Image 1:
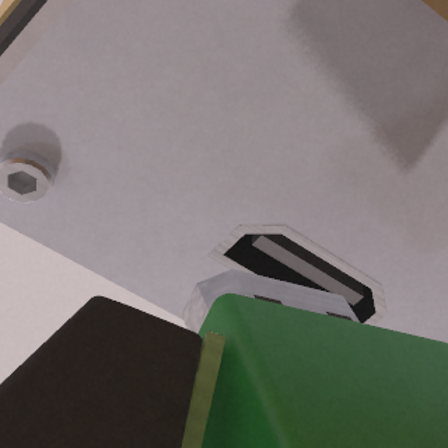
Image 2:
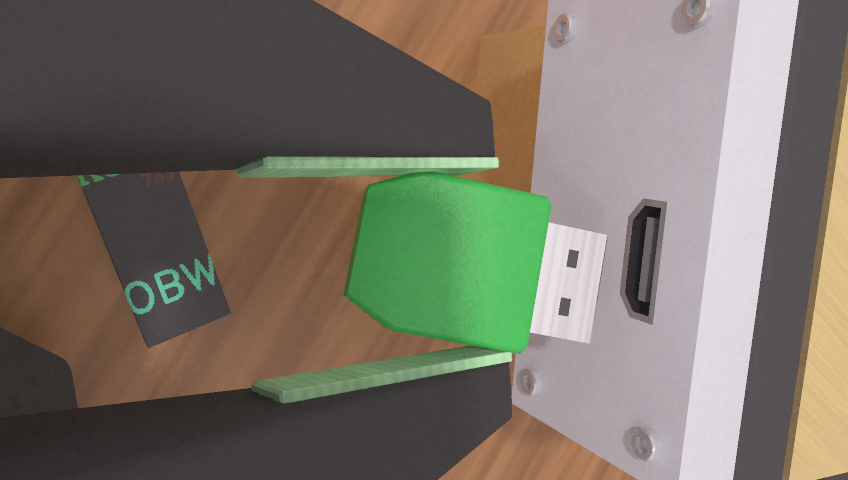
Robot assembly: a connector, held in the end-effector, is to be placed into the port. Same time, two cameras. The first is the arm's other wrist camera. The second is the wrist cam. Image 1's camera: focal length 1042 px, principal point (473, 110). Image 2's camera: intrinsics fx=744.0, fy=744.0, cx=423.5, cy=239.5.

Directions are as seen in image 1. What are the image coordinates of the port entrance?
(308, 277)

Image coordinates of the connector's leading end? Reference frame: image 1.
(276, 305)

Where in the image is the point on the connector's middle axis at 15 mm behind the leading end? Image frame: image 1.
(342, 428)

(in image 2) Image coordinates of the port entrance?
(641, 259)

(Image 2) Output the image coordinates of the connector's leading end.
(593, 289)

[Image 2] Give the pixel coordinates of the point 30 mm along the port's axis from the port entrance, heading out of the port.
(444, 262)

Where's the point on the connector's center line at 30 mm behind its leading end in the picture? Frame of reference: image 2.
(366, 243)

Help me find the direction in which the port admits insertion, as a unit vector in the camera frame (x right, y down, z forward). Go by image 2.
[0.88, 0.00, 0.47]

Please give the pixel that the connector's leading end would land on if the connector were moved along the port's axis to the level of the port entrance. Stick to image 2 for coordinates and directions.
(631, 287)

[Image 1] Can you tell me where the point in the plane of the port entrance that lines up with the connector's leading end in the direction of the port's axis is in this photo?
(280, 247)

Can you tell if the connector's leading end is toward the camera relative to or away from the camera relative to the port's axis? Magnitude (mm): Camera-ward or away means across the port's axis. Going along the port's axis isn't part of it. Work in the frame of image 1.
toward, 3 mm

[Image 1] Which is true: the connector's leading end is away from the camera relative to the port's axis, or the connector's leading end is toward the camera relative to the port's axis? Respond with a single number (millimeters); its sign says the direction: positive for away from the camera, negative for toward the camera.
-3

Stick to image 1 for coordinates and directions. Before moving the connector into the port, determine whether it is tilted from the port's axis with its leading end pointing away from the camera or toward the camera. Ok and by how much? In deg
away, 11.2°

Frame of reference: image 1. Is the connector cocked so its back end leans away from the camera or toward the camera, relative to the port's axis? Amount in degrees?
toward, 11.2°

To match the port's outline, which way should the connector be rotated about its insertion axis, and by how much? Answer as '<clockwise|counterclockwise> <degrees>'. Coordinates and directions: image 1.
clockwise 10.9

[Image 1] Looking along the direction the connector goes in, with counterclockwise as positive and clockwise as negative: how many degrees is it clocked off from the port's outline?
10.9°

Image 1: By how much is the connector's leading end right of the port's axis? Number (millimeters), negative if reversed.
-3

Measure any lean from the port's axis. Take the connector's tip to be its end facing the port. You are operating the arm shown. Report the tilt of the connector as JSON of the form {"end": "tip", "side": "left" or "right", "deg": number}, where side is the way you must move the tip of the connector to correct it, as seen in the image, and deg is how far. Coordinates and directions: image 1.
{"end": "tip", "side": "right", "deg": 18.9}

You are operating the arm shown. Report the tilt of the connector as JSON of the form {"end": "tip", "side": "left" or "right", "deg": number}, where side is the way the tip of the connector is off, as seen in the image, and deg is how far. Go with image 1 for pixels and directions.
{"end": "tip", "side": "left", "deg": 18.9}
